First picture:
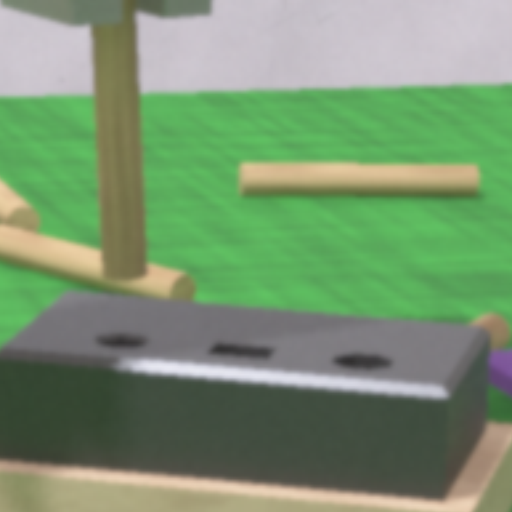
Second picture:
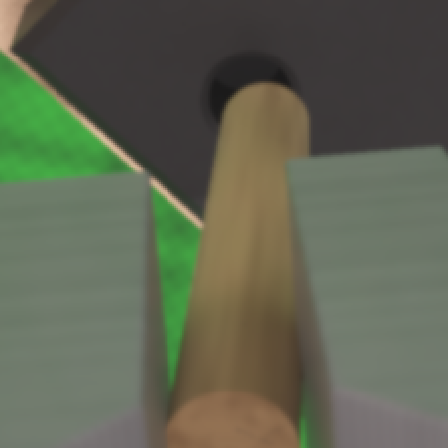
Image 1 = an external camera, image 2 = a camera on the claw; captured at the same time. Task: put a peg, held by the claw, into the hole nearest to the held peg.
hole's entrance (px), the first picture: (122, 340)
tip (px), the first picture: (125, 274)
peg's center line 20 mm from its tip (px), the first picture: (118, 118)
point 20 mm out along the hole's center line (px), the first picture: (126, 182)
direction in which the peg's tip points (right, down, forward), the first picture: [0.02, 0.96, 0.26]
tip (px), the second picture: (265, 125)
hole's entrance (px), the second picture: (251, 100)
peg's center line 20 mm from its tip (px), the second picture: (253, 242)
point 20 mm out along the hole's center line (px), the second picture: (267, 198)
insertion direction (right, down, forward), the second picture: [-0.06, -0.30, 0.95]
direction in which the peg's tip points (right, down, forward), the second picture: [0.03, -0.31, 0.95]
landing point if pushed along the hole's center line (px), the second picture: (259, 89)
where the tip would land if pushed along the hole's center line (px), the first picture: (123, 338)
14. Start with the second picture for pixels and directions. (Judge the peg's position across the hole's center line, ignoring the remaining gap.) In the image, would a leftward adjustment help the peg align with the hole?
Yes
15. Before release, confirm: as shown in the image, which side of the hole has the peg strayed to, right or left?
Right
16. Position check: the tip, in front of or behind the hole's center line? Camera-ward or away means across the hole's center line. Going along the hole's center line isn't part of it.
in front
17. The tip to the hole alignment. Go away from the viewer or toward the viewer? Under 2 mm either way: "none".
none
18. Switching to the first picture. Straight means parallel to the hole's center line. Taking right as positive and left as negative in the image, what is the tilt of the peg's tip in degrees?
4°
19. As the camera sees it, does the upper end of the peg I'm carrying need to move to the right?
Yes
